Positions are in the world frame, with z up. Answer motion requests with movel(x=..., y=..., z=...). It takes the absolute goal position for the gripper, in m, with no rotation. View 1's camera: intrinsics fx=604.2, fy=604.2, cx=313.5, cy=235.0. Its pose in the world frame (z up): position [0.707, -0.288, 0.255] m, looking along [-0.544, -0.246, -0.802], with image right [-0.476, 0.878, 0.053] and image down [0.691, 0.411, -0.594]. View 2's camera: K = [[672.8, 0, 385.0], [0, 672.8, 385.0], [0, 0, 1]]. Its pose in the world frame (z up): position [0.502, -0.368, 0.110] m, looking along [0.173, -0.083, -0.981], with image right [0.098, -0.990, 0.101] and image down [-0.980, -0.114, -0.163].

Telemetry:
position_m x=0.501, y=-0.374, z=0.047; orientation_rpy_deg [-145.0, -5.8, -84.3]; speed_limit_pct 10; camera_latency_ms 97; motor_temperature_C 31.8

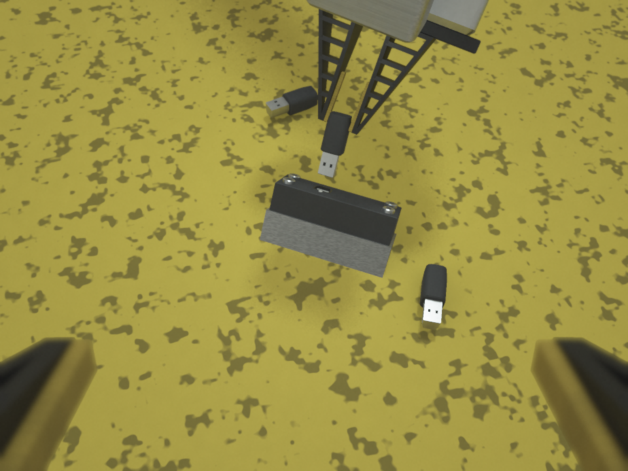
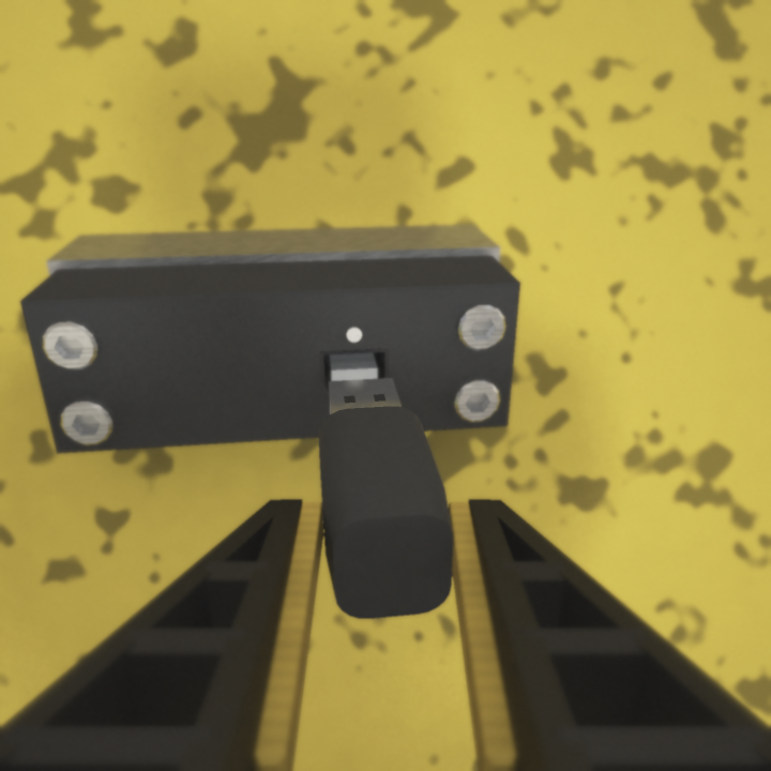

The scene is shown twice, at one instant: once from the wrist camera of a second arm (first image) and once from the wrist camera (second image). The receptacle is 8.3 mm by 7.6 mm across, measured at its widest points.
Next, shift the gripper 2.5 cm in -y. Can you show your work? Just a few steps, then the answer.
Now at x=0.501, y=-0.374, z=0.047
Move by x=0.000, y=-0.025, z=0.000
x: 0.501 + 0.000 = 0.501
y: -0.374 - 0.025 = -0.399
z: 0.047 + 0.000 = 0.047
So: movel(x=0.501, y=-0.399, z=0.047)
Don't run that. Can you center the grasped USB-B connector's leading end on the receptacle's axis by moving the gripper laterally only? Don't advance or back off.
movel(x=0.501, y=-0.374, z=0.047)
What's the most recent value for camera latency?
97 ms
